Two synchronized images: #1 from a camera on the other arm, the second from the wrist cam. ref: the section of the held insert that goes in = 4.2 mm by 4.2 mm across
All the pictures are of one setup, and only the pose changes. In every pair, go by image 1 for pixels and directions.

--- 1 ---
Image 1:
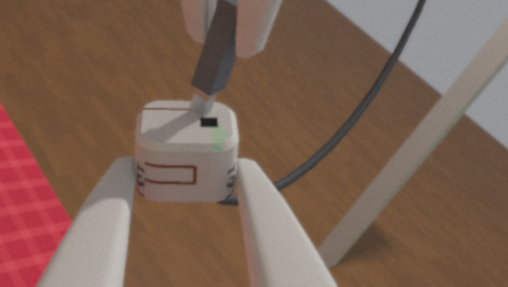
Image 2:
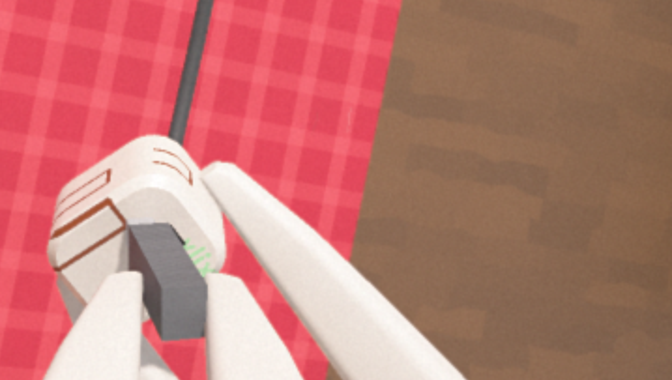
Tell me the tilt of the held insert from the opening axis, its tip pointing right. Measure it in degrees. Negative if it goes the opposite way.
-14
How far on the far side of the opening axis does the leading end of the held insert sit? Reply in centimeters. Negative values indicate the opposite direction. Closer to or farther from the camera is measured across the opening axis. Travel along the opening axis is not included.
0.4
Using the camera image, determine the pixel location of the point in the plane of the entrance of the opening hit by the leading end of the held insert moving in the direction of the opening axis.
(199, 112)
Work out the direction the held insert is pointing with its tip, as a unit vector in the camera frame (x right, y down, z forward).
[-0.27, 0.86, 0.43]

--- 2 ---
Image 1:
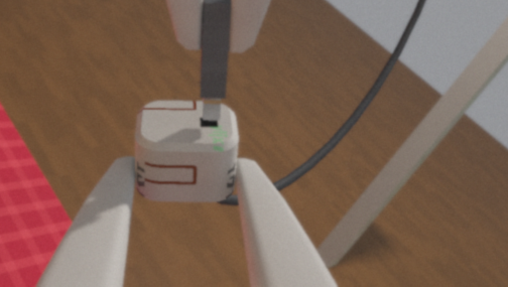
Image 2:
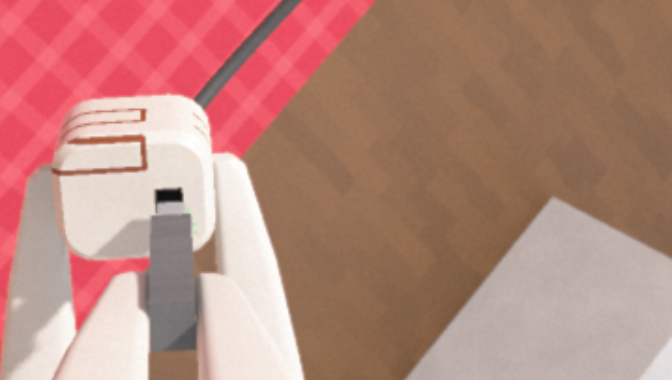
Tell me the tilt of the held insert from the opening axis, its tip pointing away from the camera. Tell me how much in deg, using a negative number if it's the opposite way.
0
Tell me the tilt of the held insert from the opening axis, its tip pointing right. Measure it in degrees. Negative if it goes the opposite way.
0
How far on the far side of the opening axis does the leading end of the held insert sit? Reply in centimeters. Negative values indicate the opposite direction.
-0.1
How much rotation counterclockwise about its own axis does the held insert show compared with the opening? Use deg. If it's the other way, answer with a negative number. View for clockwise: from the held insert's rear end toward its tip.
-1
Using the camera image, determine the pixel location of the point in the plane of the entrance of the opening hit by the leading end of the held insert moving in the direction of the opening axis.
(210, 124)
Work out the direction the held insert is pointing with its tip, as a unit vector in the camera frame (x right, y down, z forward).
[-0.03, 0.90, 0.44]

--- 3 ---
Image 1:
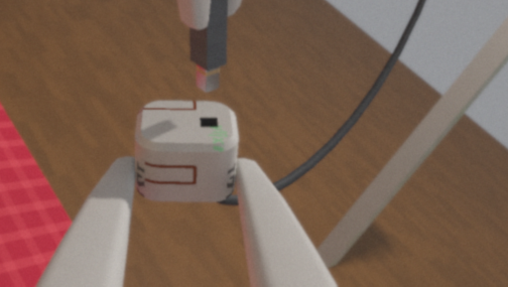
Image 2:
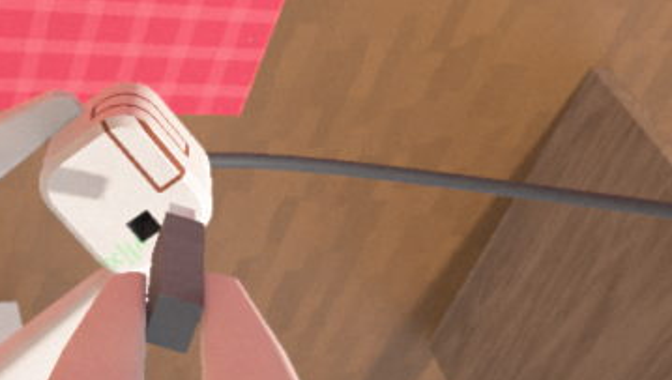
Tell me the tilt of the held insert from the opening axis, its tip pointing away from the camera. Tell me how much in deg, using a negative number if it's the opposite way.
0
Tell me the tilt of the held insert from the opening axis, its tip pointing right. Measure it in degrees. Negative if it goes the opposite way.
2
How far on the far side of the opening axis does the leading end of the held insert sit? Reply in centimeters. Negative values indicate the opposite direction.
0.7
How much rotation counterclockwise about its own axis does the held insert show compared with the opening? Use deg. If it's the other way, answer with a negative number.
34
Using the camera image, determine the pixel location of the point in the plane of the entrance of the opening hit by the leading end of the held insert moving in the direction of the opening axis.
(206, 106)
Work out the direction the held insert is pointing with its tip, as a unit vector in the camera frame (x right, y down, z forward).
[0.01, 0.90, 0.44]

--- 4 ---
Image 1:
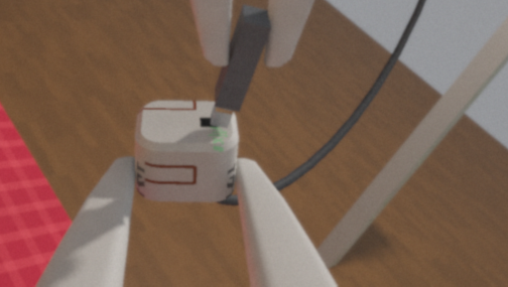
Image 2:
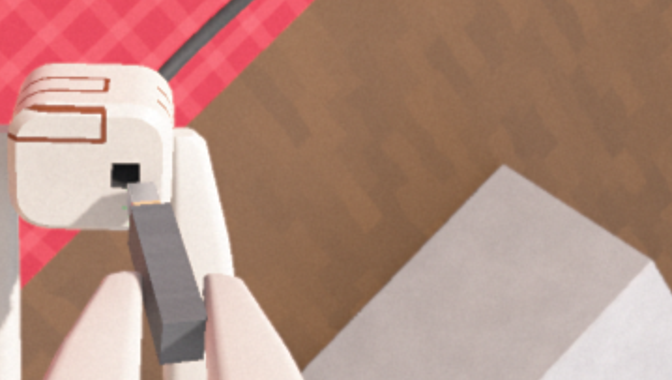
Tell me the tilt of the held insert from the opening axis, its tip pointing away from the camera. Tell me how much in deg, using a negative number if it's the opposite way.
8
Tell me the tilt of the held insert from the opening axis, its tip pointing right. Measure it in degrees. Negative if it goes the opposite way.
-13
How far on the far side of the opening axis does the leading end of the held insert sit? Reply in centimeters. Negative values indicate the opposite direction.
-0.2
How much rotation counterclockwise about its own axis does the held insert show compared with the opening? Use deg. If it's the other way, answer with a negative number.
-2
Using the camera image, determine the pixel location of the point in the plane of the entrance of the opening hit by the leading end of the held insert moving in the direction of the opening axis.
(218, 127)
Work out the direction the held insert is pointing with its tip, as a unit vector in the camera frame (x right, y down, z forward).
[-0.23, 0.80, 0.56]
